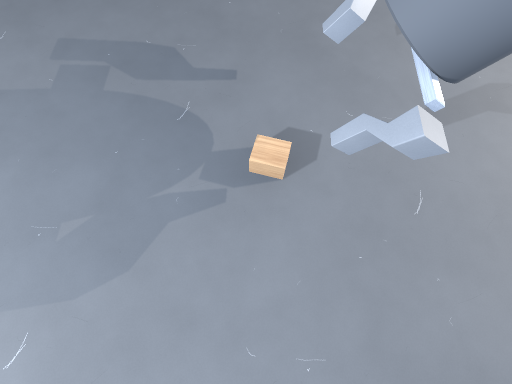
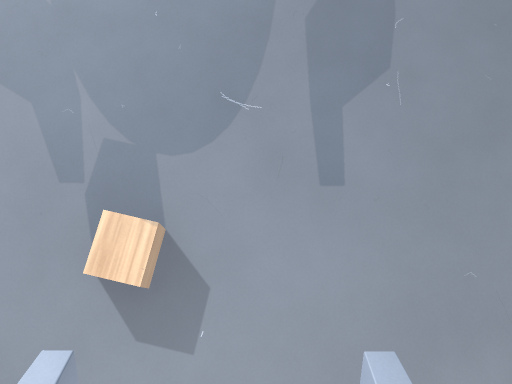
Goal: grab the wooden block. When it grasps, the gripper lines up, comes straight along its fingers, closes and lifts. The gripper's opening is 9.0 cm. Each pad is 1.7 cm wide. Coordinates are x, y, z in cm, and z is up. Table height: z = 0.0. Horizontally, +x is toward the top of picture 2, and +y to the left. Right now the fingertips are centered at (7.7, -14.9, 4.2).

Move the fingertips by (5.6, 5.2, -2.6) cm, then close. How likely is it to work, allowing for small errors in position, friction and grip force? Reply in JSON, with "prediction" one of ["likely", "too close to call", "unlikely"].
{"prediction": "likely"}
